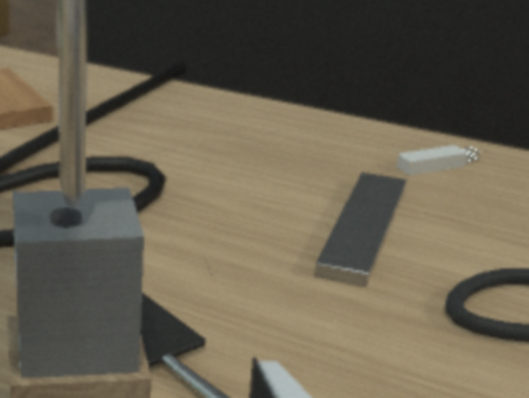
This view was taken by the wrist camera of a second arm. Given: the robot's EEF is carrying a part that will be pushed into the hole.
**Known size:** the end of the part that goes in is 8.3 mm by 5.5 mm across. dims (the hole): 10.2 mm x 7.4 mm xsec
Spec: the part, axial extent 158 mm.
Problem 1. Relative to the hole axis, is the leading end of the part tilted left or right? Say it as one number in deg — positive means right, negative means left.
0
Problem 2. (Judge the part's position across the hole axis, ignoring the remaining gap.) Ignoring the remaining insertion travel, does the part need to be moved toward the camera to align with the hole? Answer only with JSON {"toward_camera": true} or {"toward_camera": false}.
{"toward_camera": false}
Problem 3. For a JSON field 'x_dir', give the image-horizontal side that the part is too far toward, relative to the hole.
right
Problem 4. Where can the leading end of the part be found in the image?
(72, 202)
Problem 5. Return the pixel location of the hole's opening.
(66, 217)
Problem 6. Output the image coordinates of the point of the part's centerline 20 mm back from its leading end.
(72, 114)
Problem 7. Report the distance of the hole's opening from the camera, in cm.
22.5 cm
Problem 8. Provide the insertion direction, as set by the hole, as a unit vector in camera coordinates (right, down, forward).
[0.02, 0.85, 0.53]
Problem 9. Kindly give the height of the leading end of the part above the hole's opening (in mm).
5
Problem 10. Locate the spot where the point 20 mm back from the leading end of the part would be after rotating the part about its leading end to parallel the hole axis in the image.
(72, 116)
